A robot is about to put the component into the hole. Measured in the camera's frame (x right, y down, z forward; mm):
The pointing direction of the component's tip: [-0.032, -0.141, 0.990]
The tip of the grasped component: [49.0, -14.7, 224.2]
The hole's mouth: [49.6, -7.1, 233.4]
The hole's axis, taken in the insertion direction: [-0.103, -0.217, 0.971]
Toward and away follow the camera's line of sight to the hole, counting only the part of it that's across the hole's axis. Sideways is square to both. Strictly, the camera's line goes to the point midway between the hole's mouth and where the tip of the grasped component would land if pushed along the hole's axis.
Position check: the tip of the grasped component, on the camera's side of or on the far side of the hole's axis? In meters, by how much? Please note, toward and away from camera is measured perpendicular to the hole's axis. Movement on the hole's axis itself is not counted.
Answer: Camera's side, 0.0057 m

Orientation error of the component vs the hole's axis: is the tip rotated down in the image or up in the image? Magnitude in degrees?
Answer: Down, 2 degrees

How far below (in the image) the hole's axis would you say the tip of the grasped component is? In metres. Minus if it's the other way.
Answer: -0.0076
